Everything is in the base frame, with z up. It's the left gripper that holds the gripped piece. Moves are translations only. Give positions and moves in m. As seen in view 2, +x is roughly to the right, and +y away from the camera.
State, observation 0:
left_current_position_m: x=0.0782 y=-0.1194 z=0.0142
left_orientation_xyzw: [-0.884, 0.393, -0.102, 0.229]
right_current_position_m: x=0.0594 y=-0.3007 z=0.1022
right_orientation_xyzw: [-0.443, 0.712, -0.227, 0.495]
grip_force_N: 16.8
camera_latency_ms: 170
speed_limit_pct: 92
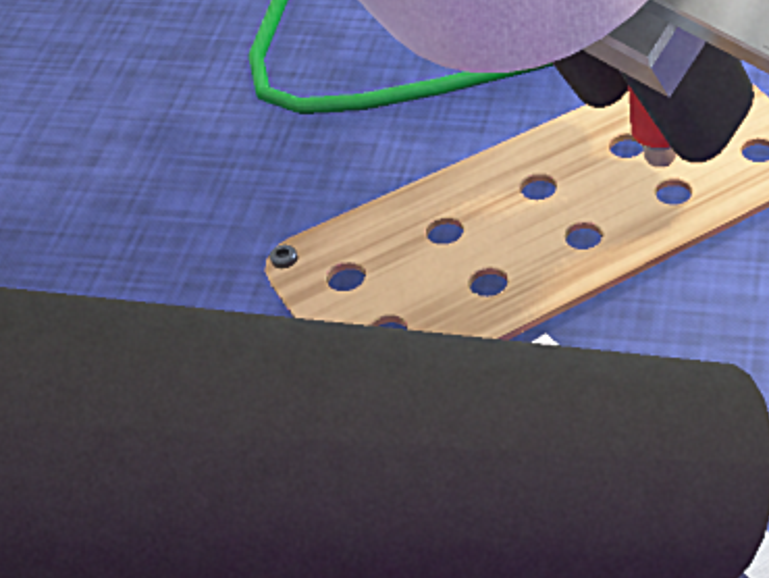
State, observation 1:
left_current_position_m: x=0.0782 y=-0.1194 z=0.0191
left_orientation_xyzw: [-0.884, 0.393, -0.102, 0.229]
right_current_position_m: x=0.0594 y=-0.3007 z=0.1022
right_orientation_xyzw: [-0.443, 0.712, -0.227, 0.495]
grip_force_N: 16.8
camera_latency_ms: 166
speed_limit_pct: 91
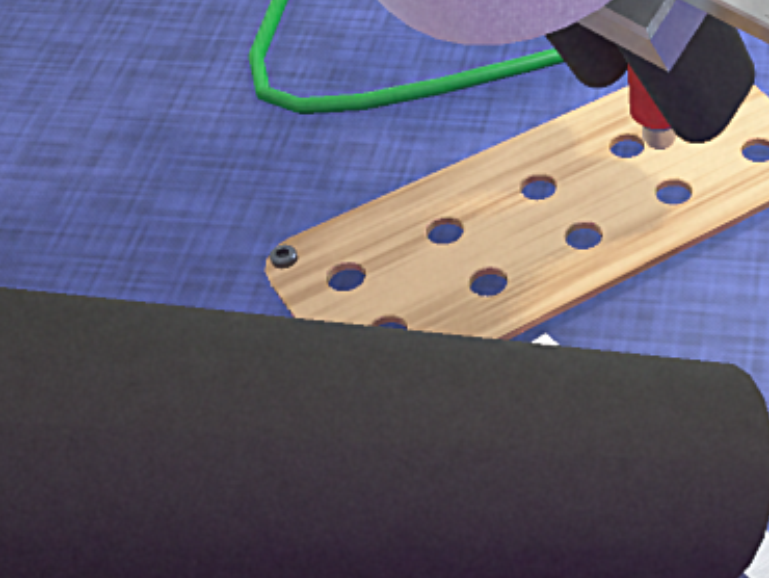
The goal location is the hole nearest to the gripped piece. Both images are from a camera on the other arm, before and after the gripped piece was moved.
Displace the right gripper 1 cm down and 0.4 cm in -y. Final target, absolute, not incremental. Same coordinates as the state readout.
x=0.0594 y=-0.3047 z=0.0922
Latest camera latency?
166 ms
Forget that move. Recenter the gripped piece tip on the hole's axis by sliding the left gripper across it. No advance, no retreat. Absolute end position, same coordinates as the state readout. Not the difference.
x=0.0806 y=-0.1234 z=0.0191
